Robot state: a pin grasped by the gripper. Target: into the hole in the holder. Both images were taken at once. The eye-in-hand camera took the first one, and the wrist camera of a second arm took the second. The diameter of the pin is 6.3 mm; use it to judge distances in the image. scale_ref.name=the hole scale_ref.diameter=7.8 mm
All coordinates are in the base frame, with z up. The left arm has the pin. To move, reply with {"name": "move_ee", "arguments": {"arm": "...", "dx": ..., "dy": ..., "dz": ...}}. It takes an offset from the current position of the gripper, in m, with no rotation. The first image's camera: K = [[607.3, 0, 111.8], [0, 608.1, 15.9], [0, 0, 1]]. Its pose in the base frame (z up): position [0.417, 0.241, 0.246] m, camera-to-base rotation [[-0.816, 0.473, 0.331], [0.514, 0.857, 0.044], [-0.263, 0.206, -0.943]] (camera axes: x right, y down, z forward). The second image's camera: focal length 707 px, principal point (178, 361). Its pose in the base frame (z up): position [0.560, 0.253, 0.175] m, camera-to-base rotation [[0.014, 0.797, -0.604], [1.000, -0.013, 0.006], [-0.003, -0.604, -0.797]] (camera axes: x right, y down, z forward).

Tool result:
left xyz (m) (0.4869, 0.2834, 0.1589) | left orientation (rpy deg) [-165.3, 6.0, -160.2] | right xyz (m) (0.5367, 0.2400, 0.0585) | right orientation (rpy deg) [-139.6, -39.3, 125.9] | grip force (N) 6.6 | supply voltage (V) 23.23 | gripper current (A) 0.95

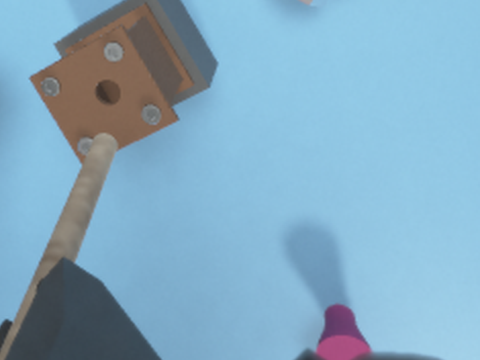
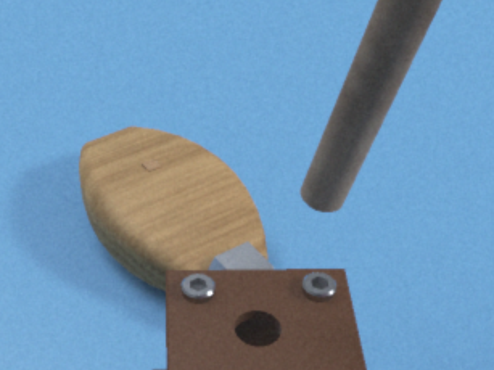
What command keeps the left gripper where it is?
{"name": "move_ee", "arguments": {"arm": "left", "dx": 0.0000, "dy": 0.0000, "dz": 0.0000}}

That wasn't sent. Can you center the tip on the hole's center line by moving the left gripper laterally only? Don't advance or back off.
{"name": "move_ee", "arguments": {"arm": "left", "dx": 0.0030, "dy": -0.0069, "dz": 0.0000}}
